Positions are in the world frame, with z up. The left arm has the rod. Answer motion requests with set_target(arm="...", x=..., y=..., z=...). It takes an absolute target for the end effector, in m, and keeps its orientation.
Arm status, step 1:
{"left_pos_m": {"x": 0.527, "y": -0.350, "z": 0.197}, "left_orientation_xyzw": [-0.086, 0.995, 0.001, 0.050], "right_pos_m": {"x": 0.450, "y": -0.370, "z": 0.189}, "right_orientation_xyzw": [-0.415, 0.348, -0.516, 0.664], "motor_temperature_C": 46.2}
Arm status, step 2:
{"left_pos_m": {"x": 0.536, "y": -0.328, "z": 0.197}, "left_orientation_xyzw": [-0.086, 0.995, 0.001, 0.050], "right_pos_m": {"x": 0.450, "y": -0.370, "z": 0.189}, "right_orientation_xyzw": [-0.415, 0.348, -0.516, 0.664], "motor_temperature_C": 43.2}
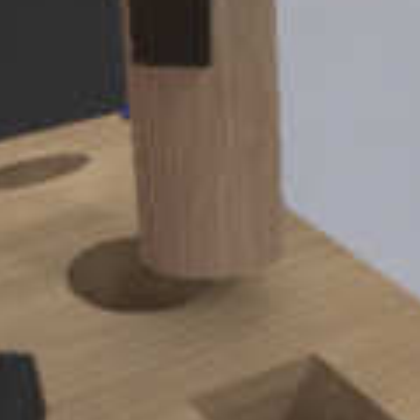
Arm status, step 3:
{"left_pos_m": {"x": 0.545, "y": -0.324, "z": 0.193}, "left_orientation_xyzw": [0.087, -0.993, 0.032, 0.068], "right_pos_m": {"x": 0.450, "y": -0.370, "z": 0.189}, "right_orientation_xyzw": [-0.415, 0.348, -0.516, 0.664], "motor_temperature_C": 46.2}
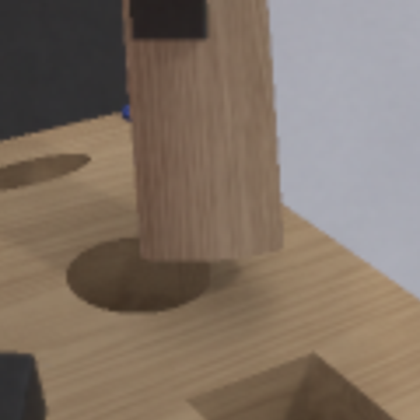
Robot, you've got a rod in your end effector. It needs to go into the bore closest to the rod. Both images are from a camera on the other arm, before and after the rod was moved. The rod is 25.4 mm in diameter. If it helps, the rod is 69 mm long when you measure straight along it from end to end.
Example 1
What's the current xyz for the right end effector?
{"x": 0.450, "y": -0.370, "z": 0.189}
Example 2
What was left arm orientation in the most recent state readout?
[0.087, -0.993, 0.032, 0.068]
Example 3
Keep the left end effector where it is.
set_target(arm="left", x=0.545, y=-0.324, z=0.193)
